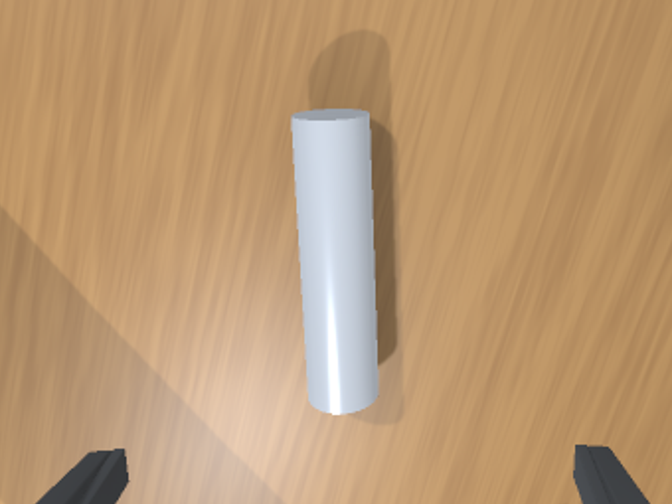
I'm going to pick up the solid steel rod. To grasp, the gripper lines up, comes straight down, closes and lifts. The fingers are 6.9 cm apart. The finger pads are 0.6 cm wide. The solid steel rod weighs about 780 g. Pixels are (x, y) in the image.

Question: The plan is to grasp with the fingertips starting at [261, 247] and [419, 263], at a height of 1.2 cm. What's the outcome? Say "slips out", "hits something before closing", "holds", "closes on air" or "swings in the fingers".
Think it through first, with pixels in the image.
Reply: Way in: clear.
The fingers overlap it by 2.0 cm from their tips.
Width at the pads: 3.2 cm
Once gripped, the pads press on it about 5° from head-on.
Weight: about 780 g
Center of mass: [337, 261], 0.1 cm horizontally from the middle of where it's gripped
The pads can hold that.
Answer: holds
